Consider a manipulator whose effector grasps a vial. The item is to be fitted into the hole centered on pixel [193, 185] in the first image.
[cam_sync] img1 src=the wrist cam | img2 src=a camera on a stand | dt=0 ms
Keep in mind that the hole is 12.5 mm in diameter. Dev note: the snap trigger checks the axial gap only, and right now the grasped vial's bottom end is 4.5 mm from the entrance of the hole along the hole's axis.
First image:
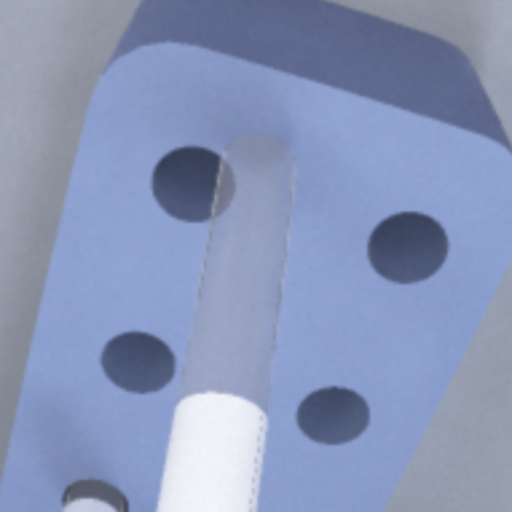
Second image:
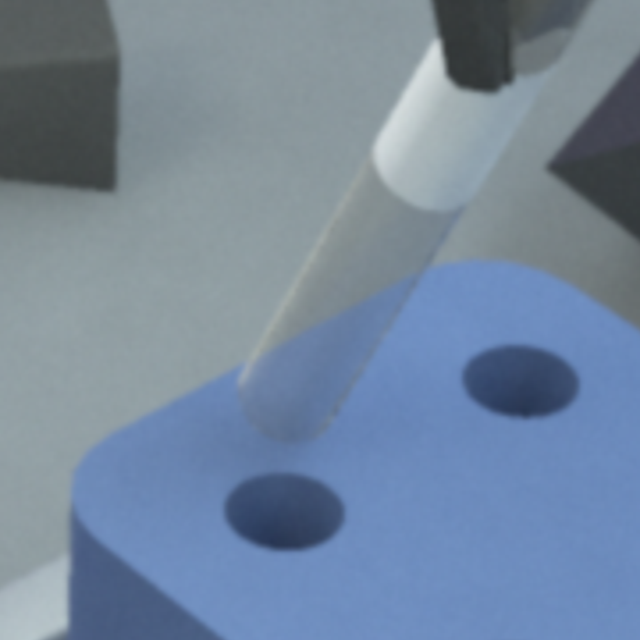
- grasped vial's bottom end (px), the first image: [260, 158]
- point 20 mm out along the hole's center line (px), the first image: [179, 250]
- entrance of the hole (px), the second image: [284, 511]
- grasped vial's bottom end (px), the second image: [282, 404]
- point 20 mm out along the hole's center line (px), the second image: [295, 359]
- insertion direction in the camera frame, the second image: [0.02, 0.74, 0.67]
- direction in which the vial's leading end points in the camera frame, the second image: [-0.23, 0.50, 0.83]
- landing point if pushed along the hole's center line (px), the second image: [280, 437]
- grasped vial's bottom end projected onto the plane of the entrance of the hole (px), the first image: [261, 145]
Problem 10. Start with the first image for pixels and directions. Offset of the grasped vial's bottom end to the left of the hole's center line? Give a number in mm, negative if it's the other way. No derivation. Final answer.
-9
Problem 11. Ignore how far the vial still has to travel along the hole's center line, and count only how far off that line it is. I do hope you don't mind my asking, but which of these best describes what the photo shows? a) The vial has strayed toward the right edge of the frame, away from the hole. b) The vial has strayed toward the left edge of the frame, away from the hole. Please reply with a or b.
a
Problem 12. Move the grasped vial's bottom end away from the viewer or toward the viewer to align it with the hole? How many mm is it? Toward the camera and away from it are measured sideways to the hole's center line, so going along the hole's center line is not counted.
8 mm away
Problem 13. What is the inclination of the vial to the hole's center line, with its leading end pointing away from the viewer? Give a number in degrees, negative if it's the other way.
-22
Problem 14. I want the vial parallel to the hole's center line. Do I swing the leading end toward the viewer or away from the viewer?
away
